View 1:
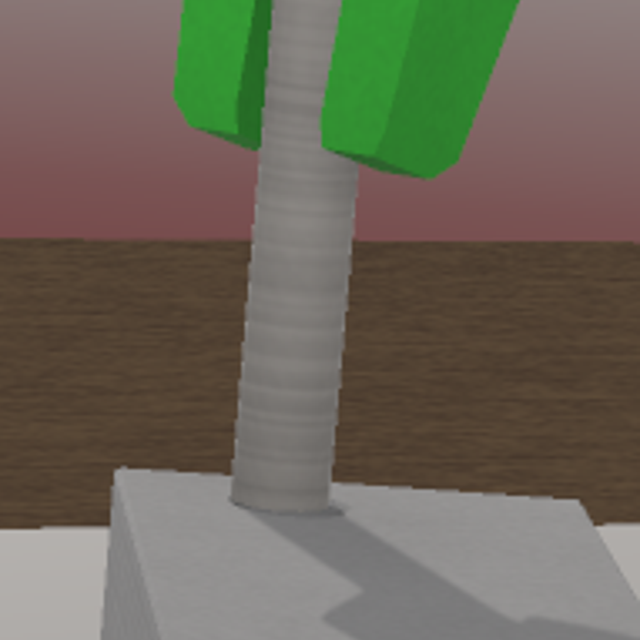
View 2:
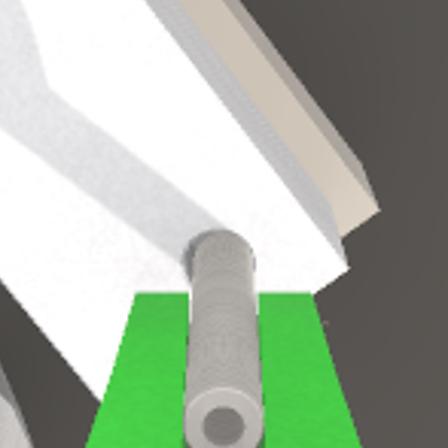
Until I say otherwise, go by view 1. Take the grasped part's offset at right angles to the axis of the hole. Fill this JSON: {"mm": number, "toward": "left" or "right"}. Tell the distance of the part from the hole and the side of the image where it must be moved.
{"mm": 1, "toward": "right"}
